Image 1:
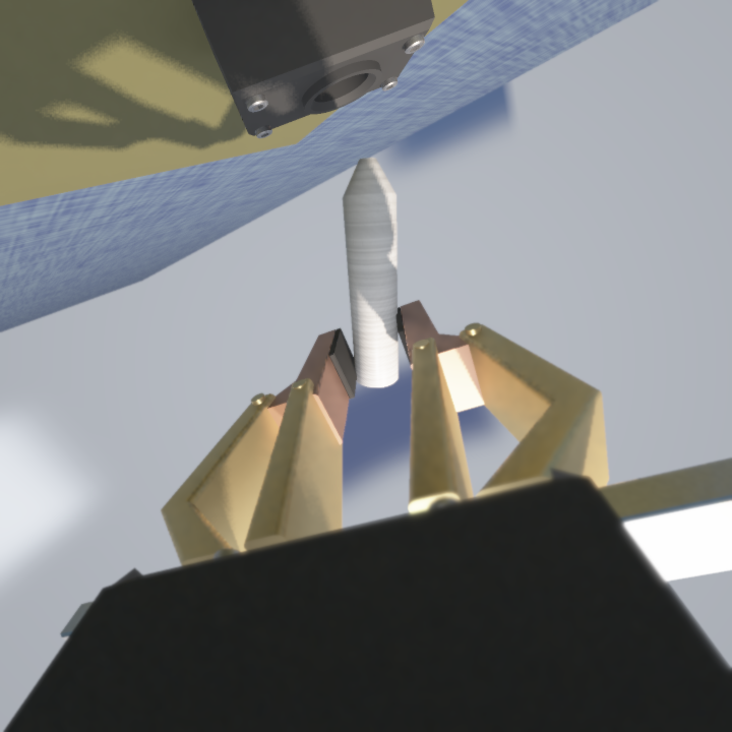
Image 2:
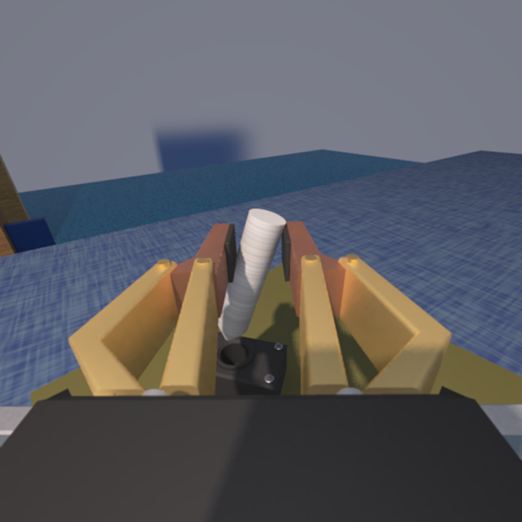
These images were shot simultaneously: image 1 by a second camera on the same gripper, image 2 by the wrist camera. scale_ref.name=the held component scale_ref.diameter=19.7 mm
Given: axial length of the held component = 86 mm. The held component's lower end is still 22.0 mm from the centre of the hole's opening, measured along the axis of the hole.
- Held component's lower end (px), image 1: x=367, y=158
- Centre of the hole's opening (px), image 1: x=343, y=93
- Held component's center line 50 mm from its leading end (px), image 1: x=373, y=299
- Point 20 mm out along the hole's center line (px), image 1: x=363, y=156
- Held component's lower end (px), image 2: x=228, y=337
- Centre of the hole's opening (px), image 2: x=234, y=351
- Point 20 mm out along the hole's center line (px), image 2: x=231, y=331
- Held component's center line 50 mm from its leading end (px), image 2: x=248, y=274
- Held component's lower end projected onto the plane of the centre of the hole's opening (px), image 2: x=231, y=360
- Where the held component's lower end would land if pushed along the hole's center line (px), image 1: x=343, y=84

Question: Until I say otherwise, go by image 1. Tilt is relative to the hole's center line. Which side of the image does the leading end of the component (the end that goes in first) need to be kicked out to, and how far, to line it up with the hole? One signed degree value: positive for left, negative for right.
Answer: 18°

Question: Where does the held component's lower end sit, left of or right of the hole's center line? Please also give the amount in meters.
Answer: Right, 0.0011 m

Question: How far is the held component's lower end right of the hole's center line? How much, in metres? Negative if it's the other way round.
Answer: 0.0011

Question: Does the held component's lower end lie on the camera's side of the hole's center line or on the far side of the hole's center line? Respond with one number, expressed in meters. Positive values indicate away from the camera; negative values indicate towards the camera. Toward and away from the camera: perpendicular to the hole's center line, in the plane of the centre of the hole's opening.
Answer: -0.0081

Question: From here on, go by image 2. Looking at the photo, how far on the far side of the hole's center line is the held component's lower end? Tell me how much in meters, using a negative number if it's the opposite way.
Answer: -0.0078

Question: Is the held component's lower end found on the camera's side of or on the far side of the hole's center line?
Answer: Camera's side
